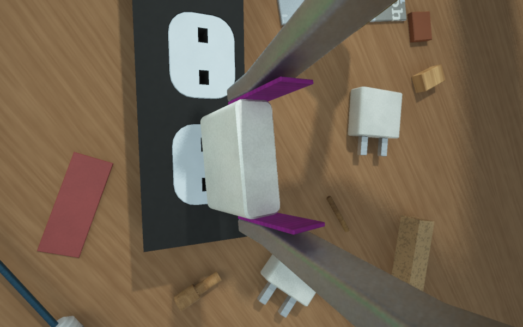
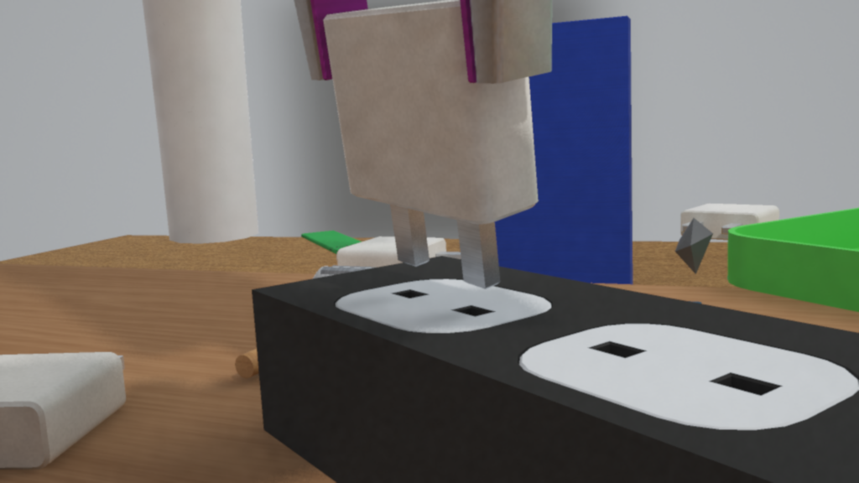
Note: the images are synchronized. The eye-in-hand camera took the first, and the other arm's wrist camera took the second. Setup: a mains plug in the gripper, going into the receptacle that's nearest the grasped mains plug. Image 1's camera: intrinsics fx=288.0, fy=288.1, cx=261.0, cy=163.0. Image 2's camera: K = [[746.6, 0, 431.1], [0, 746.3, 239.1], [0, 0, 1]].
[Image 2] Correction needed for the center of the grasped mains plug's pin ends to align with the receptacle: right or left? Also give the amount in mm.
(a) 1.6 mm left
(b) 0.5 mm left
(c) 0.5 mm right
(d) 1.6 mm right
a
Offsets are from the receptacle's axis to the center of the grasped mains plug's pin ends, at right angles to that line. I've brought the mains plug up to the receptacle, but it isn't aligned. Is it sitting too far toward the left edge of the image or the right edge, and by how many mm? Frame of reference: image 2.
The right edge, 1.6 mm
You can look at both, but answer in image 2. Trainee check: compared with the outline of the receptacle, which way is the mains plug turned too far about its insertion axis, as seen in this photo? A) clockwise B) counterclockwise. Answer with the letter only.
B
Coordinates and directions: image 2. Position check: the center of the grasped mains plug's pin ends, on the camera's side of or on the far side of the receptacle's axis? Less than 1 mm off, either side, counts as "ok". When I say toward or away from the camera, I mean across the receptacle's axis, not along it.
ok
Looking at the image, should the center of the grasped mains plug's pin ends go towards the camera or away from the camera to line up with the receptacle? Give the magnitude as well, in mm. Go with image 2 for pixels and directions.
away, 0.6 mm
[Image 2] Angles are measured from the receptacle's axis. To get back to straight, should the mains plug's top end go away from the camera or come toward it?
Away
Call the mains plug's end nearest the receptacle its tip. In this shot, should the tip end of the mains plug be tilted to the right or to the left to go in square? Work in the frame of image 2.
It should be tilted to the left.
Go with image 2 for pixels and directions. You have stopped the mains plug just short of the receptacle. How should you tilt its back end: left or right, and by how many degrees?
Right, 4°
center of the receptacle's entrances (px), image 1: (206, 164)
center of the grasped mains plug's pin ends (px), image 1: (207, 162)
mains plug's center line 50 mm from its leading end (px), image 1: (255, 158)
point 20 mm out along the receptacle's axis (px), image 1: (215, 167)
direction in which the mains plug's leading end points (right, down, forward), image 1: [-0.53, 0.03, 0.85]
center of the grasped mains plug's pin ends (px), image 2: (446, 272)
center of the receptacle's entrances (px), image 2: (439, 301)
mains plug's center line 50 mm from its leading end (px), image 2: (416, 24)
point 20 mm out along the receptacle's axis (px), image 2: (435, 207)
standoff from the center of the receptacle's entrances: 6.3 mm
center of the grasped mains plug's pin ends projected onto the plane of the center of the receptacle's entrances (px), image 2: (447, 302)
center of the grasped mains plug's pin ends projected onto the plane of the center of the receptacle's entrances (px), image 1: (204, 162)
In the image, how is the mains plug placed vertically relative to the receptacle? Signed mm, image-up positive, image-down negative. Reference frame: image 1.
+1.4 mm
